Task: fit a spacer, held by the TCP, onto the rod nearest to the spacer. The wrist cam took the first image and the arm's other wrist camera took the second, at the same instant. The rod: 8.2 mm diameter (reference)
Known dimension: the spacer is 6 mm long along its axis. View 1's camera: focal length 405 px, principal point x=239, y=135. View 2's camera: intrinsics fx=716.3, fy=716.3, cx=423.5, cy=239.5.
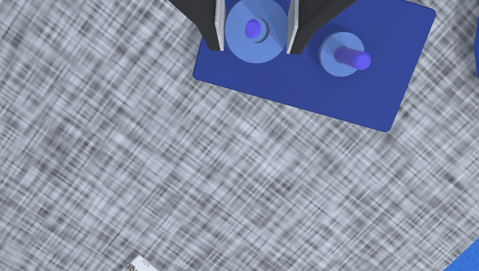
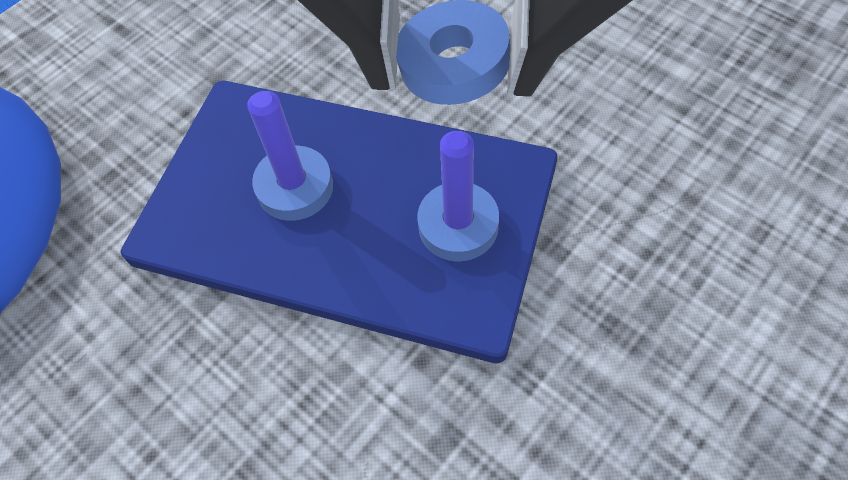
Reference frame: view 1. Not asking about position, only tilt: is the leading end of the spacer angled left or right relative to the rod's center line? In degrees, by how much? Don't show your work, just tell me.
7.1 degrees left

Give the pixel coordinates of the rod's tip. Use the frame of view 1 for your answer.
x=251, y=28

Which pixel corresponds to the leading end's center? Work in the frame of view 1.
x=254, y=29

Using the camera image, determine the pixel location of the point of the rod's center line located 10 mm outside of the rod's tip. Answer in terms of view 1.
x=252, y=29

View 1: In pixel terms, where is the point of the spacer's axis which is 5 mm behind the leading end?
x=256, y=30

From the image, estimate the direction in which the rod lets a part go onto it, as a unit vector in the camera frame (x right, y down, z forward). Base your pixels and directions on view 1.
[-0.01, -0.27, 0.96]

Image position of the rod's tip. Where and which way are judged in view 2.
x=456, y=140

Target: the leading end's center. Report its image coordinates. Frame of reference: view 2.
x=455, y=62

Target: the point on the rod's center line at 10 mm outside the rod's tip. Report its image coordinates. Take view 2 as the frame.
x=456, y=113

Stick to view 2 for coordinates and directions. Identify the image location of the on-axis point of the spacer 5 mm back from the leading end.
x=452, y=44

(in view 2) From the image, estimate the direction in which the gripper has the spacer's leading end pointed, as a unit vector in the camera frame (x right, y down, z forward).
[0.17, 0.49, 0.85]

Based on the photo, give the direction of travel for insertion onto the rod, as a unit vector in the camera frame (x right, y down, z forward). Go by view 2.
[0.05, 0.49, 0.87]

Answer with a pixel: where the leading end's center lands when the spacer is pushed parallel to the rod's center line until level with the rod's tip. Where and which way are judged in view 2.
x=456, y=140

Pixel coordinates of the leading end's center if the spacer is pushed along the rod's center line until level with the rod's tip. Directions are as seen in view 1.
x=251, y=28
